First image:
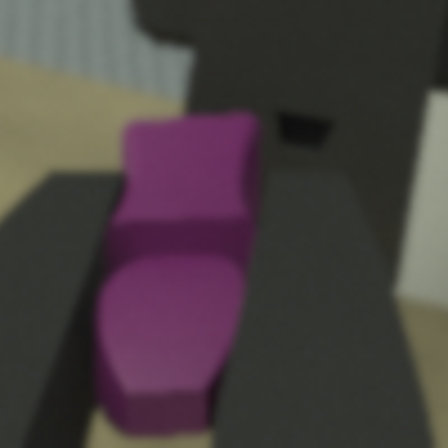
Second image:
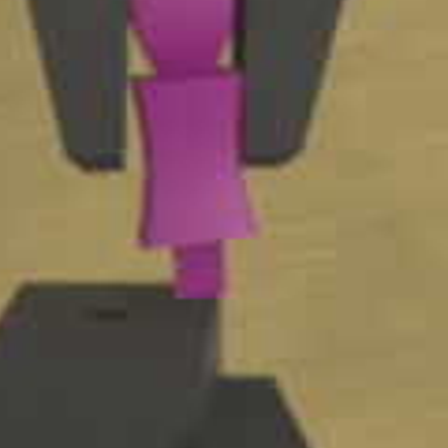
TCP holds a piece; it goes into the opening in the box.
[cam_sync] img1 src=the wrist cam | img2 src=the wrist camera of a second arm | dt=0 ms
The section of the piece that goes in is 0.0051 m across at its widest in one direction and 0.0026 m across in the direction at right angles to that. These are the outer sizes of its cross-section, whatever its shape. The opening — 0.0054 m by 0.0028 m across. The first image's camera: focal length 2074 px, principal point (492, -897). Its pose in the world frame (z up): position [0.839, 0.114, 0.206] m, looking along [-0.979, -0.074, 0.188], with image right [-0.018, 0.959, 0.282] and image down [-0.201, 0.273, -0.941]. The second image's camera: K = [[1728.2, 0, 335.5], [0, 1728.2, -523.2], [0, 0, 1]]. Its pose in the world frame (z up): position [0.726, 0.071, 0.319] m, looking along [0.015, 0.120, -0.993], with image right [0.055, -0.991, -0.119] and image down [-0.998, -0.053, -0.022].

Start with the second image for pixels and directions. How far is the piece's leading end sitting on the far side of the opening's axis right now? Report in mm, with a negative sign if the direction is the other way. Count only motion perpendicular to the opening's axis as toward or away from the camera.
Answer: +0.2

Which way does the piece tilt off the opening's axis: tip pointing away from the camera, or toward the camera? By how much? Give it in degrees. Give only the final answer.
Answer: Toward, 2 degrees

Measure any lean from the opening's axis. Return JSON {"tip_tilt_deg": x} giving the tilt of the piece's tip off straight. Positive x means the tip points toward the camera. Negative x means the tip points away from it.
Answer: {"tip_tilt_deg": 2}

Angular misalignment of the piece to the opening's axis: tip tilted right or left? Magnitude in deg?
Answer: Right, 5 degrees

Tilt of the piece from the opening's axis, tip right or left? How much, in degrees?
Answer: Right, 5 degrees
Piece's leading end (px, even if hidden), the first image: (194, 136)
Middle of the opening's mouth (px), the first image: (302, 133)
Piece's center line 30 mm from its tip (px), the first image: (172, 353)
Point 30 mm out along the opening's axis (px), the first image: (267, 328)
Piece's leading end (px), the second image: (200, 293)
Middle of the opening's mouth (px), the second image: (106, 313)
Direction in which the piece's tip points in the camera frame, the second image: [0.09, 0.97, -0.22]
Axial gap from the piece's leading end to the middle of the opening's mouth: 1.6 mm
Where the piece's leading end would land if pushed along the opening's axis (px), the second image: (200, 310)
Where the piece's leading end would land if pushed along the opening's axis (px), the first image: (197, 127)
